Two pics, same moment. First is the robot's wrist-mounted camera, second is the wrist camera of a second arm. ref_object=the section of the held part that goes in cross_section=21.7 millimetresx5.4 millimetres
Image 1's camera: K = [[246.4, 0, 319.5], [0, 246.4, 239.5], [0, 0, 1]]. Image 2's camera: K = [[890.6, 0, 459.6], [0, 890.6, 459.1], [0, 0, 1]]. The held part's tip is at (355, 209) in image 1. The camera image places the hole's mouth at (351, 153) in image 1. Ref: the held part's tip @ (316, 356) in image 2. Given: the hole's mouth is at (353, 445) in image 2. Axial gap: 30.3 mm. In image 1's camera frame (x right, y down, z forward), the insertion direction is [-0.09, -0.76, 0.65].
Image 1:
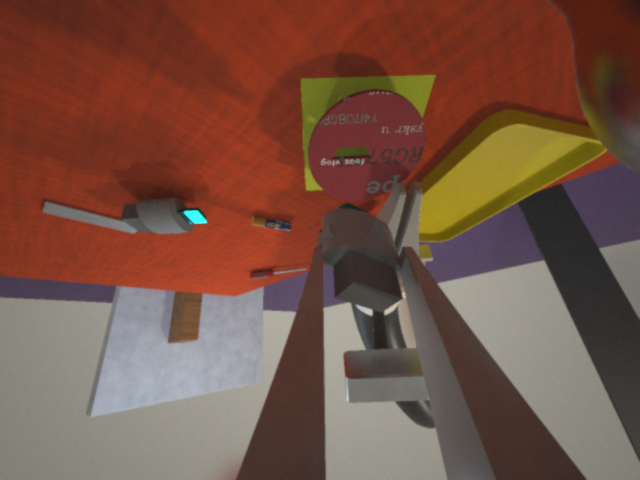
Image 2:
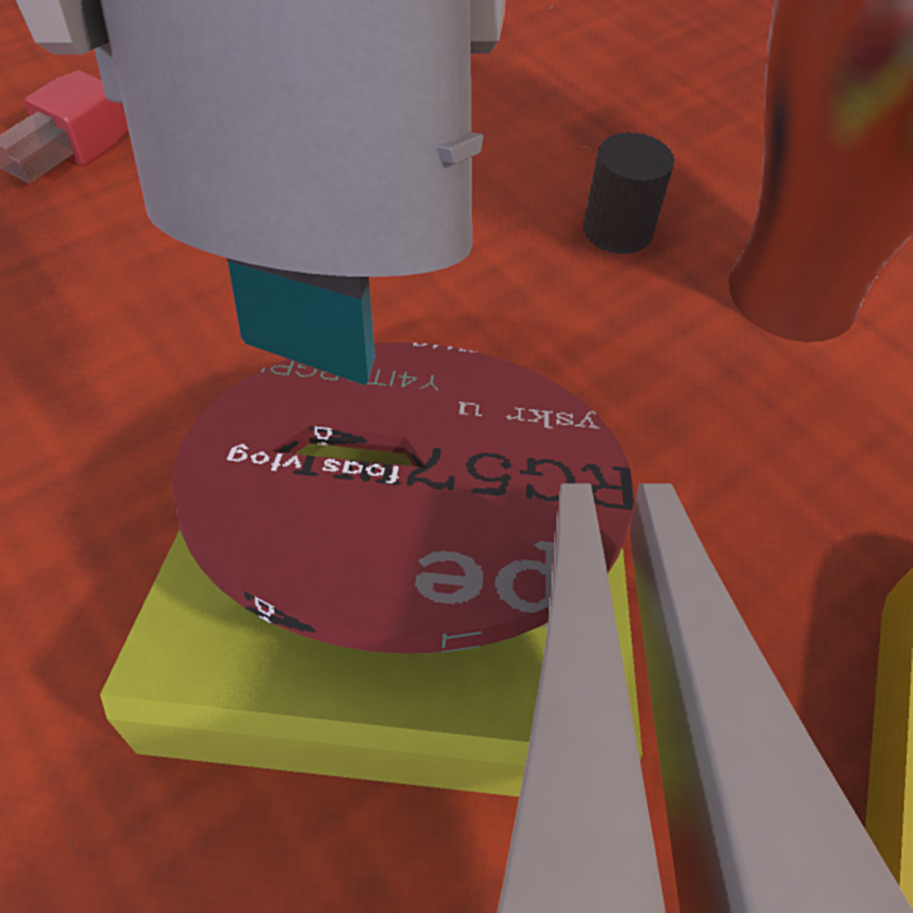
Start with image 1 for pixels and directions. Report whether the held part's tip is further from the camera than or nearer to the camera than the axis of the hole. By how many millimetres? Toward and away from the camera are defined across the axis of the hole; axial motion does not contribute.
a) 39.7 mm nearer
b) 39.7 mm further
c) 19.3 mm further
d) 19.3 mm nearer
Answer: c

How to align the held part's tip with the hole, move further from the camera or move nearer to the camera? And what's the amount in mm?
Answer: 19.3 mm nearer

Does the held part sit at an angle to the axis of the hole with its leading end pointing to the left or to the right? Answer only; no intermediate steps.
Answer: right

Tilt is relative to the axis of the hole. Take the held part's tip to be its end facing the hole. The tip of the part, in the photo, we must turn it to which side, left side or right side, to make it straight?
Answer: left
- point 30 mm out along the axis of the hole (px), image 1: (361, 181)

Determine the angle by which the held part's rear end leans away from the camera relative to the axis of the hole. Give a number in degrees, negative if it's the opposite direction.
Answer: -5

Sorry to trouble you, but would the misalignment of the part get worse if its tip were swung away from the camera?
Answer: Yes

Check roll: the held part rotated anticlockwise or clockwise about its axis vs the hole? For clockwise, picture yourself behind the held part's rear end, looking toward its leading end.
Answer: clockwise
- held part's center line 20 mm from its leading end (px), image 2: (298, 203)
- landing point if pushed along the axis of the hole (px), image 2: (322, 528)

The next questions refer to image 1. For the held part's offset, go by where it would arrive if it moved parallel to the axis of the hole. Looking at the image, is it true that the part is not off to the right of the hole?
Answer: Yes

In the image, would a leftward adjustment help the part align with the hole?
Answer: No
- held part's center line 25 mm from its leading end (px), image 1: (359, 238)
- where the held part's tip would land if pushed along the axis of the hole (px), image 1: (347, 180)

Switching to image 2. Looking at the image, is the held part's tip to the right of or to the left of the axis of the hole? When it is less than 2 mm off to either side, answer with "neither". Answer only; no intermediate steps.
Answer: left

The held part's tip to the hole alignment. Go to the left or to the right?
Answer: right
